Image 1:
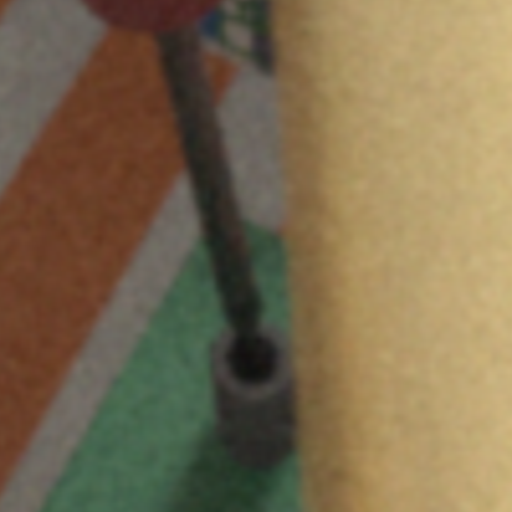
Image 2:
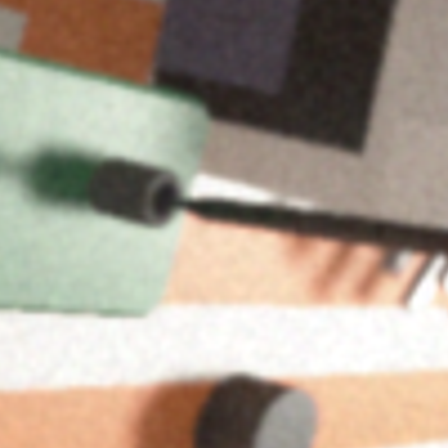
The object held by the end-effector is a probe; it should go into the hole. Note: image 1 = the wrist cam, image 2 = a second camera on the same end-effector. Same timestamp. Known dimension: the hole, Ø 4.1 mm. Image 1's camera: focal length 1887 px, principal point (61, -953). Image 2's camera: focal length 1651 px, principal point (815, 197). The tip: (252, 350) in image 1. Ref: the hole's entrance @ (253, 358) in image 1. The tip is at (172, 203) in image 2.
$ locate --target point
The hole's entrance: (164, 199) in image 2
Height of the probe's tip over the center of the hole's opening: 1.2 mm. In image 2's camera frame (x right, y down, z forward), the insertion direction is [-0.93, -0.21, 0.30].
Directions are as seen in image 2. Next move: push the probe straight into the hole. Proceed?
Not yet. Tilt the probe's tail end 5° down in the image and 3° farther from the camera, pivoting on its tip. Then push it straight in.
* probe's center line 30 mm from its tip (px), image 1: (183, 63)
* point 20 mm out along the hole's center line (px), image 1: (236, 172)
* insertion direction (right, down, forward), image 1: [0.10, 0.92, 0.37]
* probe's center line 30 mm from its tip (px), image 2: (408, 238)
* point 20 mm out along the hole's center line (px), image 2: (320, 240)
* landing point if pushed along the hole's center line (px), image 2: (163, 200)
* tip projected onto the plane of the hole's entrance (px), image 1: (253, 361)

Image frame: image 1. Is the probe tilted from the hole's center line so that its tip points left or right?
right

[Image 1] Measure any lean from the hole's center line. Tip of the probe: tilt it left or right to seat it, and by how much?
Left by 6°
